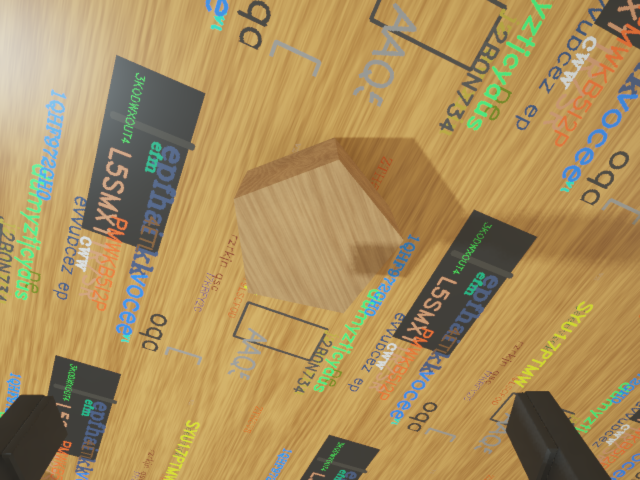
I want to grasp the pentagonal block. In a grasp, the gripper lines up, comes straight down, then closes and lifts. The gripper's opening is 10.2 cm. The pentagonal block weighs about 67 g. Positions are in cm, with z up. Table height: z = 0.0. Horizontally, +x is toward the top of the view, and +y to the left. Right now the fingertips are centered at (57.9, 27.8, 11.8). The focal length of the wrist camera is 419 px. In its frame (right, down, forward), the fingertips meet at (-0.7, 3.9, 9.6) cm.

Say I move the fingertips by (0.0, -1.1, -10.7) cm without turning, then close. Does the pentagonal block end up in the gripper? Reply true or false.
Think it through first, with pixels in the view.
Open fingertips: (213, 221) and (437, 220)
Their height above the table: 1.1 cm
Way in: clear.
The fingers overlap it by 2.5 cm from their tips.
Width at the pads: 6.5 cm
Once gripped, the pads press on it head-on.
Weight: about 67 g
Center of mass: (313, 226), 0.3 cm horizontally from the middle of where it's gripped
The pads can hold that.
Answer: true
